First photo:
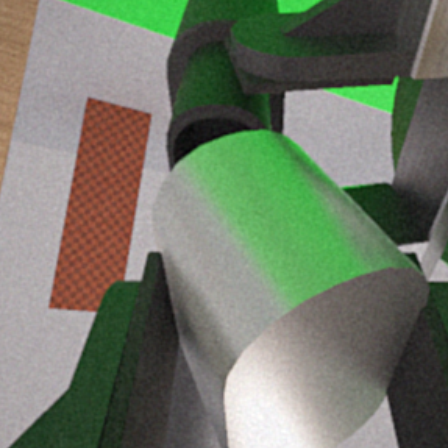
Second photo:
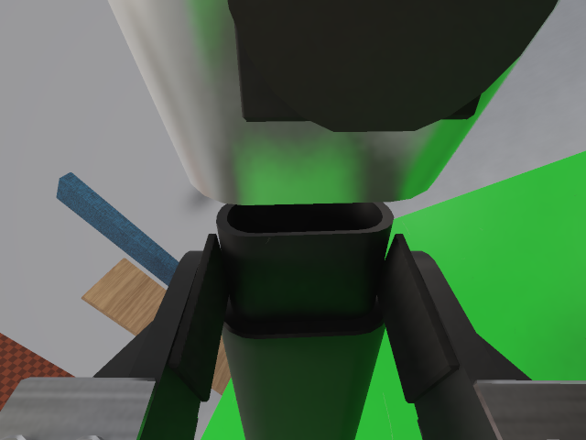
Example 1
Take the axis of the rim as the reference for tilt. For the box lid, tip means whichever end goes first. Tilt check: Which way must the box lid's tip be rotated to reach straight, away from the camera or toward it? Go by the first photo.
The tip must be rotated 2° toward the camera.
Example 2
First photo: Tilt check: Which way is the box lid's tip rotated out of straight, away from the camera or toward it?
The tip is rotated 2° away from the camera.
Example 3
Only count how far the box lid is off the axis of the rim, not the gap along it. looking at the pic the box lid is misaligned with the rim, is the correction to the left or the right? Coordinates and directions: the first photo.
to the left
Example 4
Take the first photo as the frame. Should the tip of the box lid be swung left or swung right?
It should be swung right.
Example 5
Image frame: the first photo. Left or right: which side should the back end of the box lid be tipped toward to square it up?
Left
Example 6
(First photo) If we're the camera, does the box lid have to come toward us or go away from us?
away from us
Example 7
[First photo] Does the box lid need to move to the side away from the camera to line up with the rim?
Yes
